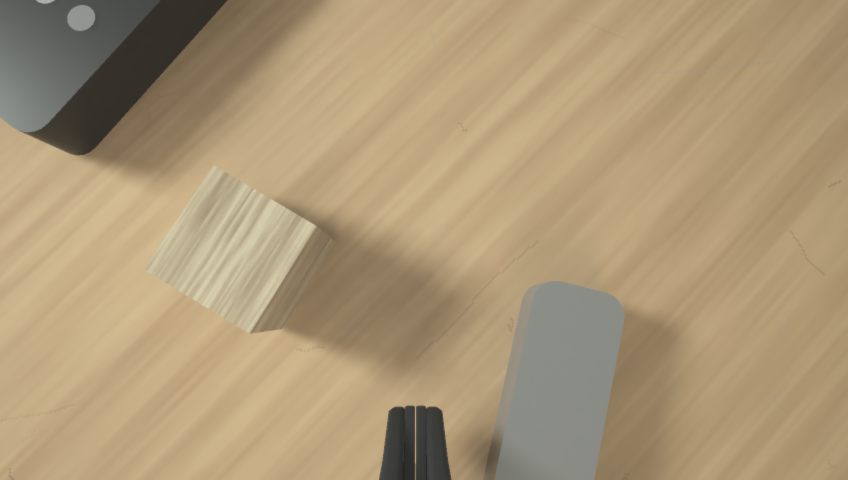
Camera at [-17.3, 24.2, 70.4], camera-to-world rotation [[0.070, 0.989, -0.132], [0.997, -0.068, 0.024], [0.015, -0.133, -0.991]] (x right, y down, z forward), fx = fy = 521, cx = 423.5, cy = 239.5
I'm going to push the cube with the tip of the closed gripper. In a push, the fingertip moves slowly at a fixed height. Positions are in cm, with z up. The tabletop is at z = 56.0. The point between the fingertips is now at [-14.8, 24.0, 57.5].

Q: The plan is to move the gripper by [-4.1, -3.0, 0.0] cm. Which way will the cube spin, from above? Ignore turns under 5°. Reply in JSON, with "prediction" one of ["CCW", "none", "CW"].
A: {"prediction": "CCW"}

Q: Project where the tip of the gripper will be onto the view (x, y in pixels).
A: [282, 254]

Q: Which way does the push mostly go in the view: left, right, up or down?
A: up

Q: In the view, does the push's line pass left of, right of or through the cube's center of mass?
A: Right of it

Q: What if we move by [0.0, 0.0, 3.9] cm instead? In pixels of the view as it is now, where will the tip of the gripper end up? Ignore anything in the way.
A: [415, 462]

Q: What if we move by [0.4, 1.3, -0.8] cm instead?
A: [468, 422]

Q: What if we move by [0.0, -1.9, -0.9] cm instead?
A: [343, 413]

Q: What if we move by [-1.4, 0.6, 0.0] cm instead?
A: [434, 354]

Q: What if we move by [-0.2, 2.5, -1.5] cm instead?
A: [507, 388]
